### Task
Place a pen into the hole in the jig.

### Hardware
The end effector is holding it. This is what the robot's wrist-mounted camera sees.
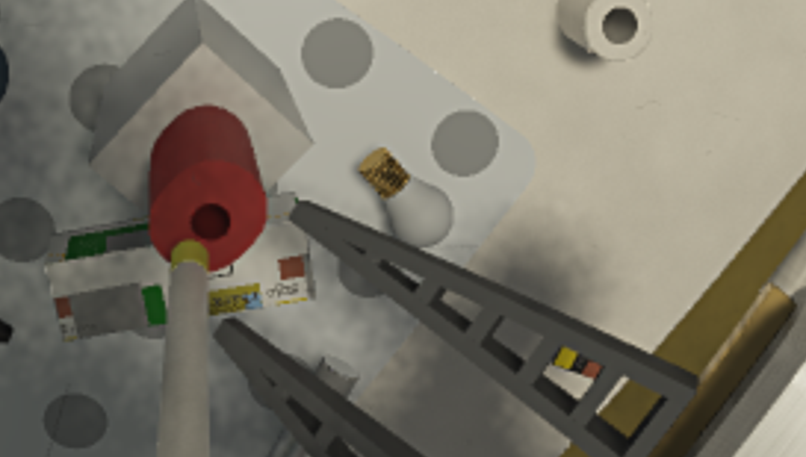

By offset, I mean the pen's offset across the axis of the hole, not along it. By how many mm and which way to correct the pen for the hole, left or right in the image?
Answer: 4.9 mm right
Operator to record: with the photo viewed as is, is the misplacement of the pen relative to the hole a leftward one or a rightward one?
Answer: Leftward
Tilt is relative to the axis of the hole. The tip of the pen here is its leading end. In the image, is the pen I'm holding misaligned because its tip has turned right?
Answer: Yes
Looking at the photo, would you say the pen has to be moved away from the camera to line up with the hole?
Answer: No
